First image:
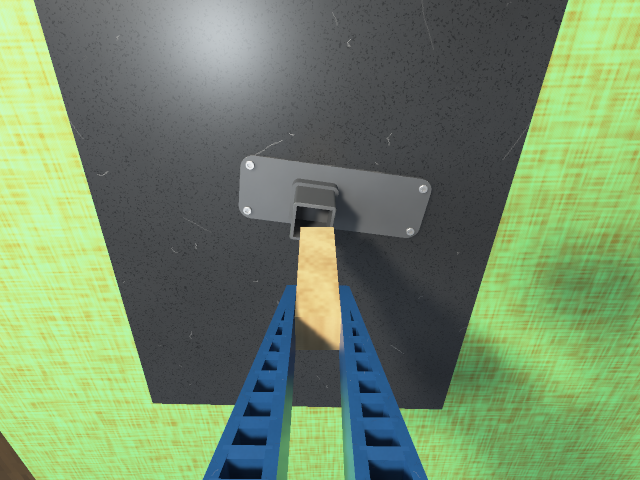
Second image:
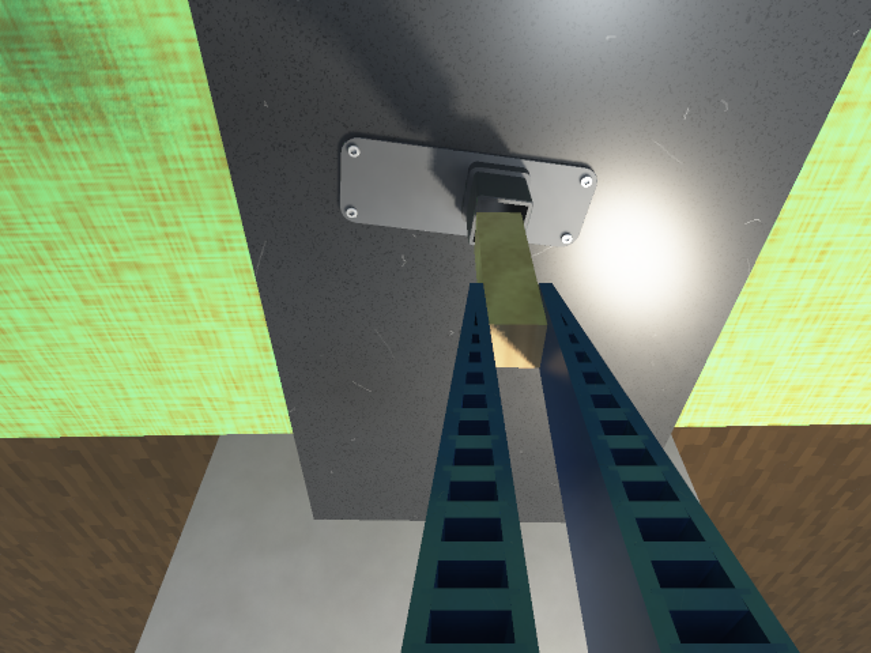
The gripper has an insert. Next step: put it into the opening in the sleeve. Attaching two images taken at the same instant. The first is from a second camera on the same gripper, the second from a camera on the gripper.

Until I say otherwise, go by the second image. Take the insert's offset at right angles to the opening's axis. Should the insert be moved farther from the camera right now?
Yes

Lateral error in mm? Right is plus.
-1.6 mm

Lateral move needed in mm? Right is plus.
1.6 mm

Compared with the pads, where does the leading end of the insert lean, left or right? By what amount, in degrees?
right, 1°

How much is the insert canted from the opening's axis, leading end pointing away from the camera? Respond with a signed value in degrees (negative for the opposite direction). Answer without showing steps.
1

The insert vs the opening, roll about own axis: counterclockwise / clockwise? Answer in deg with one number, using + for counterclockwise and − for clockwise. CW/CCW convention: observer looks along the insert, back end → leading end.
8

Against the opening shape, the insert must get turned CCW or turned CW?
CW
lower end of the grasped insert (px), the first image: (317, 241)
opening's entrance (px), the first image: (312, 224)
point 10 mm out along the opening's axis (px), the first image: (312, 233)
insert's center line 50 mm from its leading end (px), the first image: (317, 308)
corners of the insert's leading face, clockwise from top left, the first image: (300, 227), (333, 227), (332, 254), (301, 254)
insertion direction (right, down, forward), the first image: [0.00, -0.51, 0.86]
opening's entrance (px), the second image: (500, 224)
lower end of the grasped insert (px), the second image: (497, 232)
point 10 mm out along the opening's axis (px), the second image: (502, 237)
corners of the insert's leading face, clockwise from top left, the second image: (476, 212), (521, 212), (516, 250), (474, 250)
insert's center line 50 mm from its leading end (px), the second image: (509, 315)
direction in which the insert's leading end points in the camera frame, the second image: [0.01, -0.64, 0.77]
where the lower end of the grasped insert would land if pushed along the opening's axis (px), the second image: (494, 216)
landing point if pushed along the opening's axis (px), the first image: (317, 229)
